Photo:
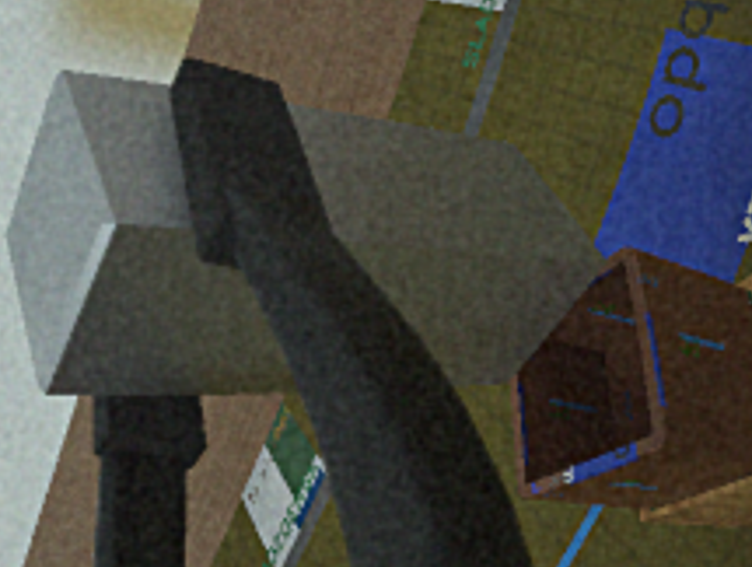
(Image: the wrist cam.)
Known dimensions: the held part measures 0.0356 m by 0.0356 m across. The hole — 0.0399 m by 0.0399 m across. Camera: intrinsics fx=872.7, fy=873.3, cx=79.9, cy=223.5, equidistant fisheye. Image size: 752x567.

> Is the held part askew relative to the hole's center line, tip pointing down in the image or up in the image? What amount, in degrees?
up, 8°
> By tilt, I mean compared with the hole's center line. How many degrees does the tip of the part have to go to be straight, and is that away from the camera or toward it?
10°, toward the camera
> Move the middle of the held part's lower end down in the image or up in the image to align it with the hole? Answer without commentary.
down
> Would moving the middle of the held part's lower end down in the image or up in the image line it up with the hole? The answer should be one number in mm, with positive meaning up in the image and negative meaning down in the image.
-20.6
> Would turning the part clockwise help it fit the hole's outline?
Yes.
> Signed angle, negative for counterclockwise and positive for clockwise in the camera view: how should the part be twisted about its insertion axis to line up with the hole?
20°
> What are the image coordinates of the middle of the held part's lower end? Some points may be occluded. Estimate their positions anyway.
(516, 263)
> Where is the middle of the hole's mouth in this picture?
(576, 376)
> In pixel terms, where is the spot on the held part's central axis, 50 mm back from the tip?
(331, 250)
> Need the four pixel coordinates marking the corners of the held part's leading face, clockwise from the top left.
(517, 152), (604, 262), (511, 375), (442, 264)
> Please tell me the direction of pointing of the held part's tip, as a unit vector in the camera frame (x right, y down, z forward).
[0.94, 0.07, 0.34]
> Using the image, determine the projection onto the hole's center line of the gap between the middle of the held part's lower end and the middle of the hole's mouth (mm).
25.4 mm
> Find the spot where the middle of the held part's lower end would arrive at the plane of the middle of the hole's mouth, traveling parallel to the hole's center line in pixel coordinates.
(596, 287)
